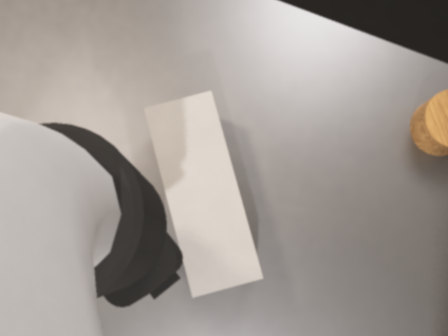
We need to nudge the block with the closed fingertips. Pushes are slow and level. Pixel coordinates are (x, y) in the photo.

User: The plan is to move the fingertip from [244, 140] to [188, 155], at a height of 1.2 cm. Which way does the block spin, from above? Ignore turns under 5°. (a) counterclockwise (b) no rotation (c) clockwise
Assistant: a

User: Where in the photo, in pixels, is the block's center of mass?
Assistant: [203, 196]

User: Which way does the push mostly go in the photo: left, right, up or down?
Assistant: left
